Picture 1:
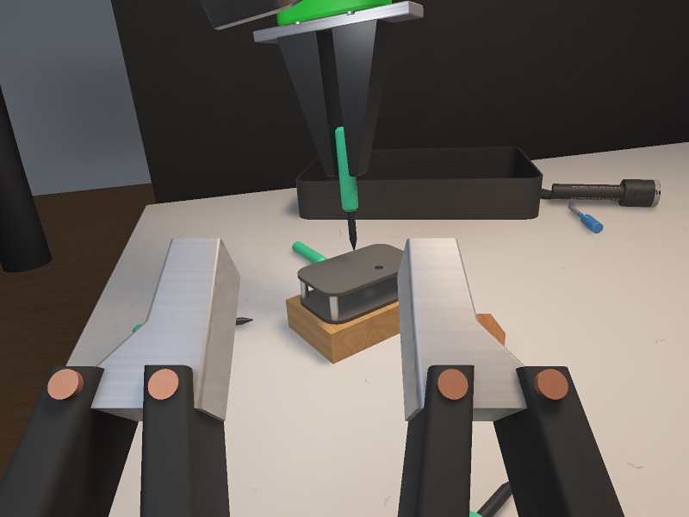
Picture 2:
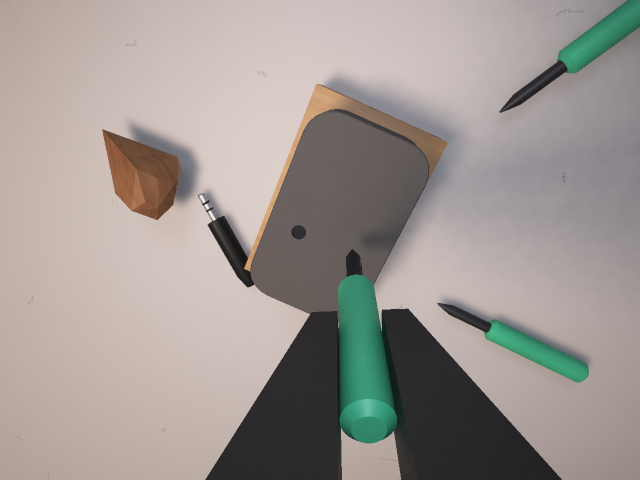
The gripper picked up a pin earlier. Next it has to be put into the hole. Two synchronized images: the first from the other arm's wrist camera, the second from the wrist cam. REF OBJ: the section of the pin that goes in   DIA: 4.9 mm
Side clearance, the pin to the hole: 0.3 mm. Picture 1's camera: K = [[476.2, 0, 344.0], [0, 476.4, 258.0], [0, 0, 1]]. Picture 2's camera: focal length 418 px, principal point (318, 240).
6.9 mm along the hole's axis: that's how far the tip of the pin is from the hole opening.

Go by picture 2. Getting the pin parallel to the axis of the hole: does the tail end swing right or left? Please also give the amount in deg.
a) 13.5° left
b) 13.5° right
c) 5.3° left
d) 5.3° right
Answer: c
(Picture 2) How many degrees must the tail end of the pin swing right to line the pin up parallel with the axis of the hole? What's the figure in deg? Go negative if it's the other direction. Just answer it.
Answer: -5.3
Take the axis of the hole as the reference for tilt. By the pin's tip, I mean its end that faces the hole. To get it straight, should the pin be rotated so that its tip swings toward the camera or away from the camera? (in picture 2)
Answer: Away from the camera
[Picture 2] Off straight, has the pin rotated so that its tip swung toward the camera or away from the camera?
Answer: Toward the camera
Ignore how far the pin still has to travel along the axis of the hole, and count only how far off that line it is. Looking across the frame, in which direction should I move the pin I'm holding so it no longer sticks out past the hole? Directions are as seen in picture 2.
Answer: To the left.
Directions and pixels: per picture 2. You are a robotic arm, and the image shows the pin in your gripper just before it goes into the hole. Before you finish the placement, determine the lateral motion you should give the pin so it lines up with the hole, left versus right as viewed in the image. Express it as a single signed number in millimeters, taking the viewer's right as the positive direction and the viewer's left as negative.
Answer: -20.2 mm
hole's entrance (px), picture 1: (378, 267)
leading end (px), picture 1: (354, 250)
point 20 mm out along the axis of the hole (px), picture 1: (377, 238)
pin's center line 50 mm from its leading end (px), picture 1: (347, 173)
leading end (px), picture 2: (352, 250)
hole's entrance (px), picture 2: (298, 232)
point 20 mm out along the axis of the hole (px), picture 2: (288, 251)
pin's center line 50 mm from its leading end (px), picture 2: (360, 335)
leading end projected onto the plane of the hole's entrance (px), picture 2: (353, 243)
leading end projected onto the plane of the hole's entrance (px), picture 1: (354, 259)
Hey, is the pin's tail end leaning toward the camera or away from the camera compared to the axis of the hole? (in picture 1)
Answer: away
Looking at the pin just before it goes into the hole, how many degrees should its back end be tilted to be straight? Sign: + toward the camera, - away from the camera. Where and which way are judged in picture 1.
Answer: +5.2°
